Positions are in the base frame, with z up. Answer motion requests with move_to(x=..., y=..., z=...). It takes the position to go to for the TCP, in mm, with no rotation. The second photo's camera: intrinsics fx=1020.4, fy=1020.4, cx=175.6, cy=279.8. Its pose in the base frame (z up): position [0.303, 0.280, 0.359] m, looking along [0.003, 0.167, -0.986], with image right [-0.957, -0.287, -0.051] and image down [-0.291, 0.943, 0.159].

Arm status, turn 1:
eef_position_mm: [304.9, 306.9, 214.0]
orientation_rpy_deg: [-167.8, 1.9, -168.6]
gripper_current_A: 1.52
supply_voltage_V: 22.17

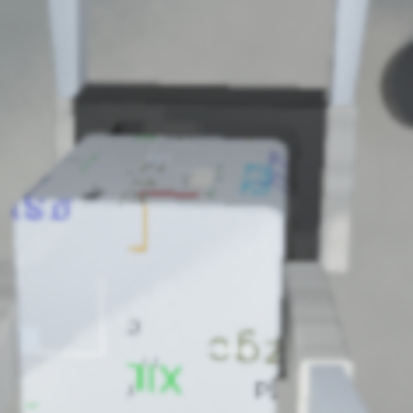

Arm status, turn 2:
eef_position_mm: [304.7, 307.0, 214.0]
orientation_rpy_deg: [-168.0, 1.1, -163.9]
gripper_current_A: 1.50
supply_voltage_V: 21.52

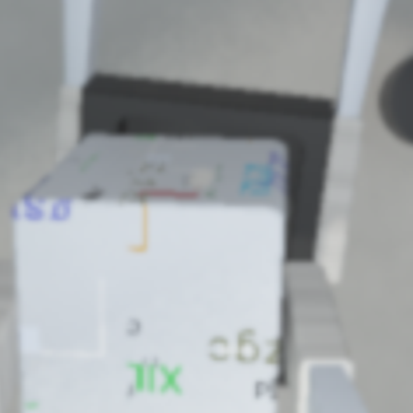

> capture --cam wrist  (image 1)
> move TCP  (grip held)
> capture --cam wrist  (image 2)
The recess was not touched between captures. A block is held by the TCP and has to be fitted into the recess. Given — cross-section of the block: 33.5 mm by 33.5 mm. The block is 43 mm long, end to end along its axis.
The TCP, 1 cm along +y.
move_to(x=304.7, y=317.0, z=214.0)
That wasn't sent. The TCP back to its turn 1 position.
move_to(x=304.9, y=306.9, z=214.0)
